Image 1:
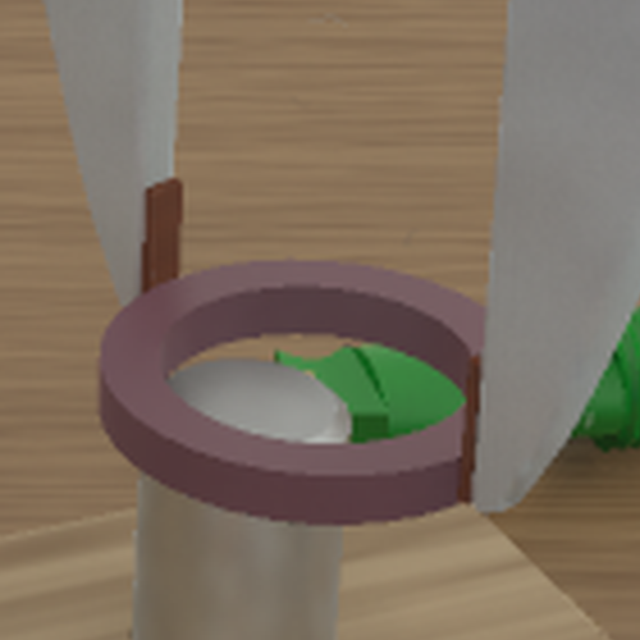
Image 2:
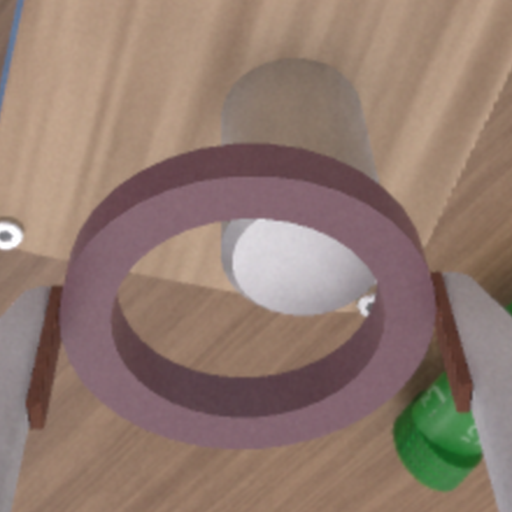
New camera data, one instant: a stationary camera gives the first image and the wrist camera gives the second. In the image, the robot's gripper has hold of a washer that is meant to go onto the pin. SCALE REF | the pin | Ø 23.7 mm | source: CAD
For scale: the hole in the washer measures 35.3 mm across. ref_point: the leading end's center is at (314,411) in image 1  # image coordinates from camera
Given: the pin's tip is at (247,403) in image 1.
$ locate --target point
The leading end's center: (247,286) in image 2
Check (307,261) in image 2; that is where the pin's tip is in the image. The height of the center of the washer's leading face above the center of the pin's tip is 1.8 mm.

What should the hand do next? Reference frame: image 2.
Shift the washer 8.3 mm to the right. Then slide it straight on.
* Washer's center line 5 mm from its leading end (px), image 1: (316,373)
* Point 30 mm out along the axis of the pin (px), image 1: (261,165)
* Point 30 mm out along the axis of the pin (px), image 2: (330,476)
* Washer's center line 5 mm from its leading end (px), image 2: (248,316)
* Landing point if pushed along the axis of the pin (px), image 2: (247,275)
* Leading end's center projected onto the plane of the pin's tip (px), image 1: (313,425)
